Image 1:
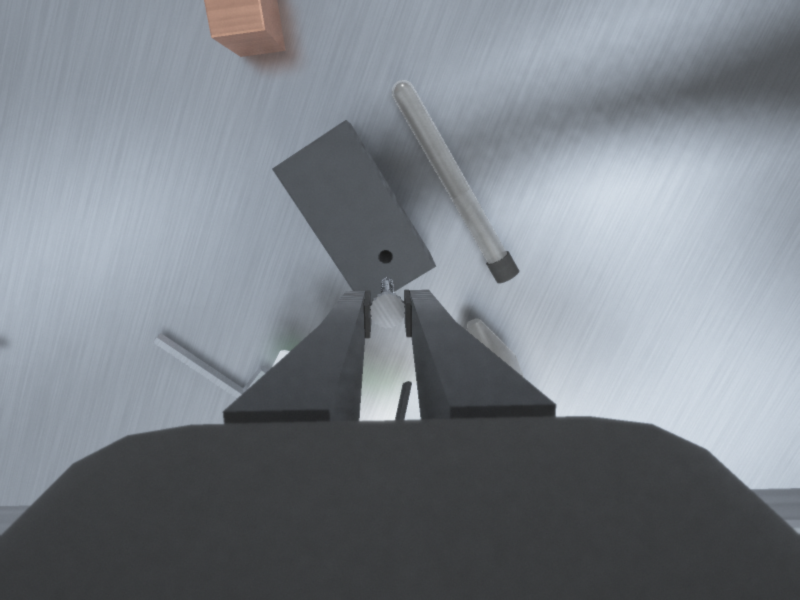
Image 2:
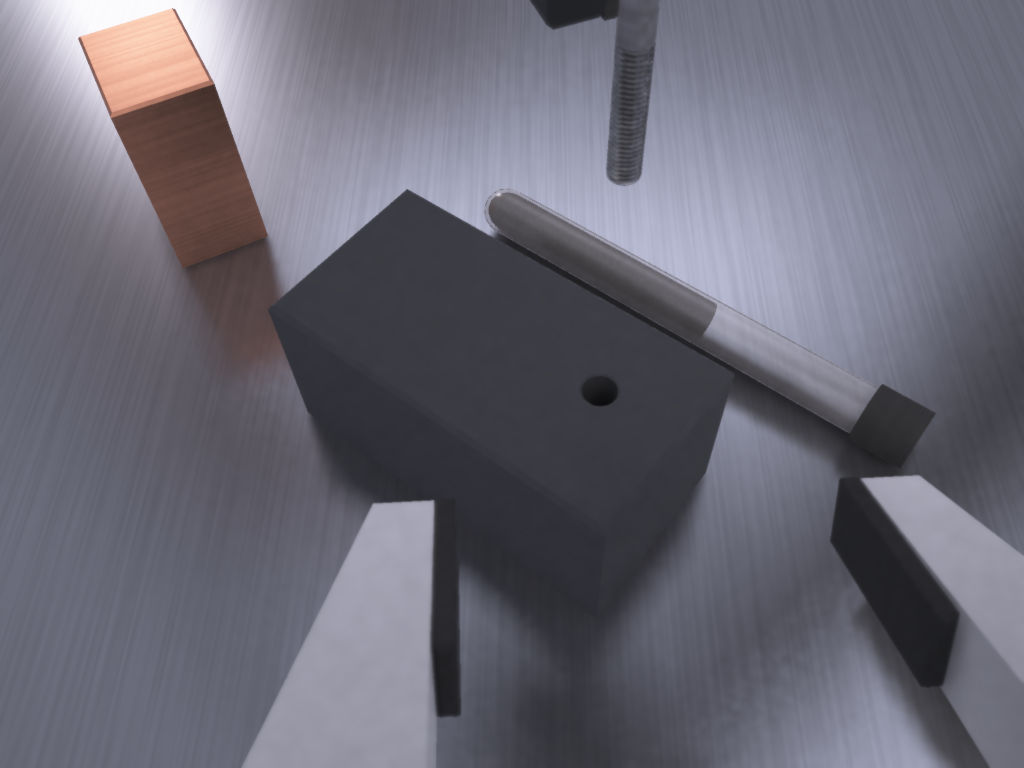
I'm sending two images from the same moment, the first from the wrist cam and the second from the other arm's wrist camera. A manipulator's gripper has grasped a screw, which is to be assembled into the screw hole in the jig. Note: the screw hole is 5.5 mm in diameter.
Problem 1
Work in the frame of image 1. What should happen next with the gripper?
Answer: It's lined up and straight, so guide it straight in.
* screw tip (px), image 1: [387, 283]
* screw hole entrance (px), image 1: [385, 256]
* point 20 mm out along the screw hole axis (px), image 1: [385, 267]
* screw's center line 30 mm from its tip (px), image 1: [387, 309]
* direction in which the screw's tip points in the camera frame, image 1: [-0.01, -0.25, 0.97]
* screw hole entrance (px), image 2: [600, 389]
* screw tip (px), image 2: [623, 174]
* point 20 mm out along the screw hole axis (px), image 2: [607, 305]
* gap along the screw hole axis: 43 mm
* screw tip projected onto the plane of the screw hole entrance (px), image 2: [603, 390]
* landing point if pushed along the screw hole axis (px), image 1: [386, 257]
